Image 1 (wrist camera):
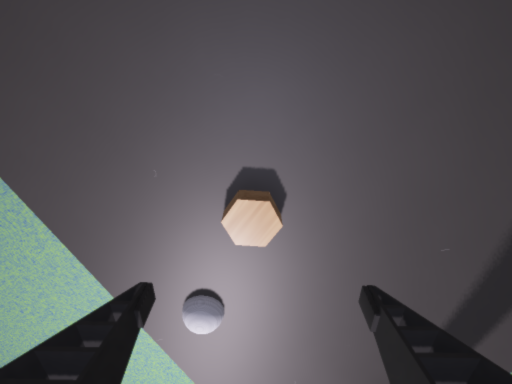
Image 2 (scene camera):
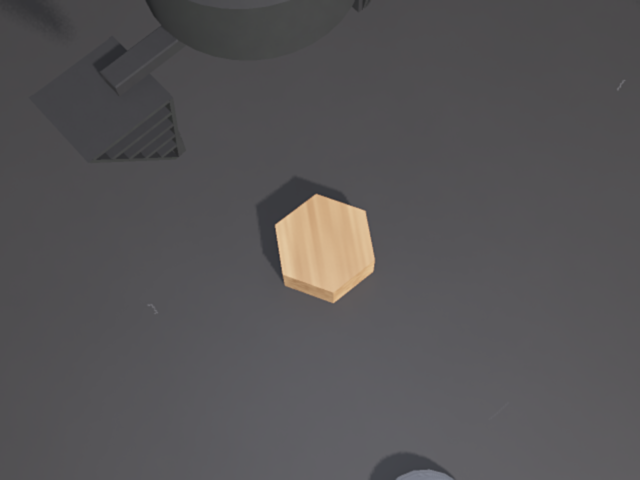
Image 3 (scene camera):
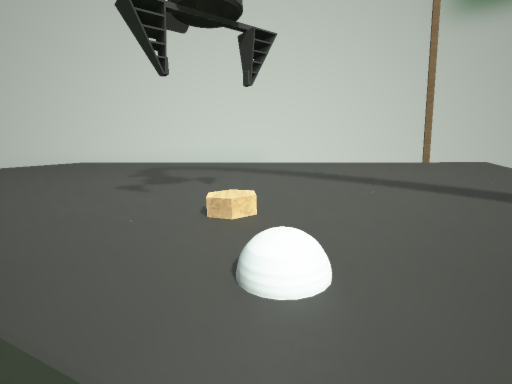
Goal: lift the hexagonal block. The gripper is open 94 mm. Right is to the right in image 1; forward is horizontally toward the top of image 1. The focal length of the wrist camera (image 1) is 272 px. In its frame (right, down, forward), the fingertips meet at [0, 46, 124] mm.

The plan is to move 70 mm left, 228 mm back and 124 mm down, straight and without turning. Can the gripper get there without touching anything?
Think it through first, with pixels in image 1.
Path of the gripper's tip: [256, 291] to [201, 349]
Height above the table: 136 mm to 12 mm
Nothing is in the way.
Answer: Yes.
